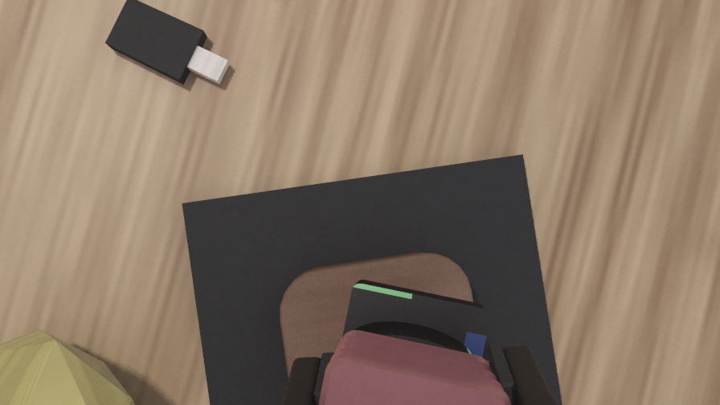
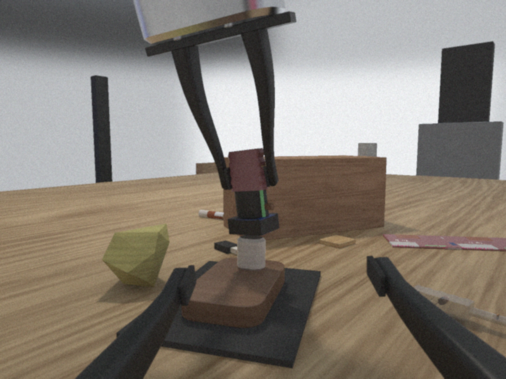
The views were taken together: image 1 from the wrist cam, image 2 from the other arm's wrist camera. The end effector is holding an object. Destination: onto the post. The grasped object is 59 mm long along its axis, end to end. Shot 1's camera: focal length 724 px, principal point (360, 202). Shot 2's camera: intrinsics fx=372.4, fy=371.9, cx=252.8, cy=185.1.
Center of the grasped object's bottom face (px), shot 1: (410, 344)
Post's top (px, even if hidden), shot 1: (404, 356)
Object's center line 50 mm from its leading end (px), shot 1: (413, 395)
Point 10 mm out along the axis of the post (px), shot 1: (410, 364)
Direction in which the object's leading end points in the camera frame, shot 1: [0.06, 0.03, 1.00]
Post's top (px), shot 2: (251, 237)
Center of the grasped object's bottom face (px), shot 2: (254, 231)
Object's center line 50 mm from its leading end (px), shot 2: (246, 163)
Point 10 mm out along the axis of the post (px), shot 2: (251, 223)
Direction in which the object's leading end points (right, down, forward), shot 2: [0.11, 0.99, 0.08]
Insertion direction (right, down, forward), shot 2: [0.00, 0.99, 0.11]
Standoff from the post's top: 3.7 mm
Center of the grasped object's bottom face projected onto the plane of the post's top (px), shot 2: (254, 236)
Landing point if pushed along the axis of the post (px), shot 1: (408, 341)

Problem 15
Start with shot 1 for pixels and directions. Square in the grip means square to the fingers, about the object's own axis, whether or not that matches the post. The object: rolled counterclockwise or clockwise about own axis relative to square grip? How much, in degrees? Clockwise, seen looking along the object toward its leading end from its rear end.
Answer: Clockwise, 15°

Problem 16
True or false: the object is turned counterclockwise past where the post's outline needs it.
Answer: False

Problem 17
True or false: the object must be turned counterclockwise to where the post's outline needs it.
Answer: True

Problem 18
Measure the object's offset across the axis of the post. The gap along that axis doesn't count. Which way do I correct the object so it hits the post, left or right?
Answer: left

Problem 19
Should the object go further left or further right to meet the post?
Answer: left

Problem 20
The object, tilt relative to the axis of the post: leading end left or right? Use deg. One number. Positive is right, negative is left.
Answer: 7

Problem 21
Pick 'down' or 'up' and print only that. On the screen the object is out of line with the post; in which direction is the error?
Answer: up

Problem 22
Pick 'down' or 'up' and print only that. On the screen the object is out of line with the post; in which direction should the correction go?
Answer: down

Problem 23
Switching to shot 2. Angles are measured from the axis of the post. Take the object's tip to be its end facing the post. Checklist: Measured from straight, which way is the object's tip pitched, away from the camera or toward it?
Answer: The tip is pitched 2° toward the camera.

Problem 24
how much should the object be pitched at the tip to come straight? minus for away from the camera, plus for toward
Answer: -2°
